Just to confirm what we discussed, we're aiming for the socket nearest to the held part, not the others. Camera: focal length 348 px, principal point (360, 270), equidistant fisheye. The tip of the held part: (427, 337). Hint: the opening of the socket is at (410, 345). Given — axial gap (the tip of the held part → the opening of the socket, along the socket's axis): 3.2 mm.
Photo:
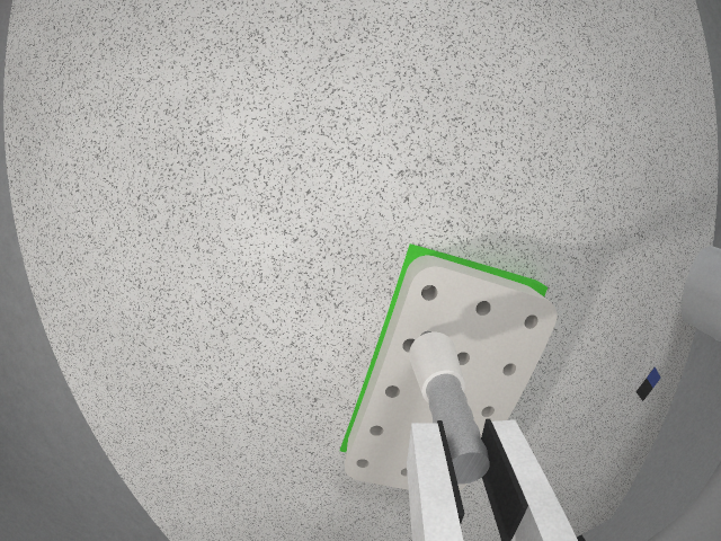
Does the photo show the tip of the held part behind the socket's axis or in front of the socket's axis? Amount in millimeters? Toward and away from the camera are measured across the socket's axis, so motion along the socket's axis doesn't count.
3.3 mm in front
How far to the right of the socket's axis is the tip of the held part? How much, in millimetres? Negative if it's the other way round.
8.4
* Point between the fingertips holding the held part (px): (459, 440)
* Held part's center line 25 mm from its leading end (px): (435, 363)
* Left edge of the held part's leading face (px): (419, 339)
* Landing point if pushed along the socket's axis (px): (426, 335)
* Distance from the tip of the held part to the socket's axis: 9.0 mm
